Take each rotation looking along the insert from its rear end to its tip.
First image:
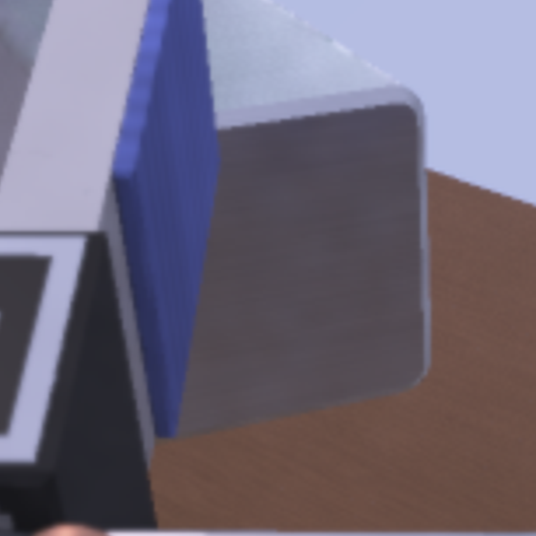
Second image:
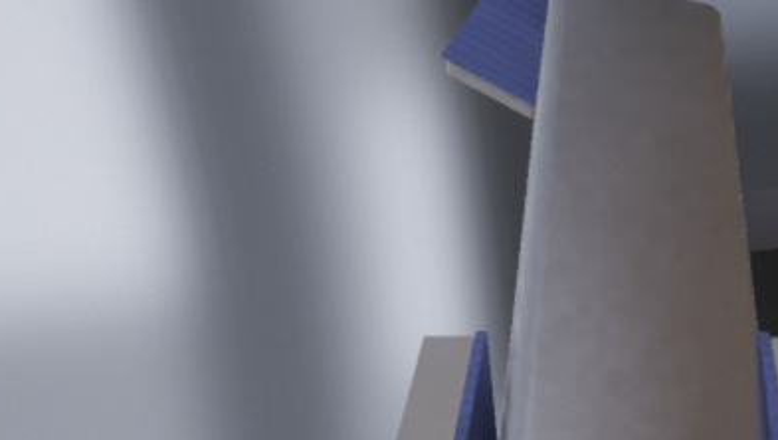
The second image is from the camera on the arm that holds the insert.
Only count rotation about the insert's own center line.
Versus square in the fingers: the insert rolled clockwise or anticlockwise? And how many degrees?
10 degrees clockwise
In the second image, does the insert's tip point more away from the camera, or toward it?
away
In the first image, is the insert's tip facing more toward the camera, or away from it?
toward
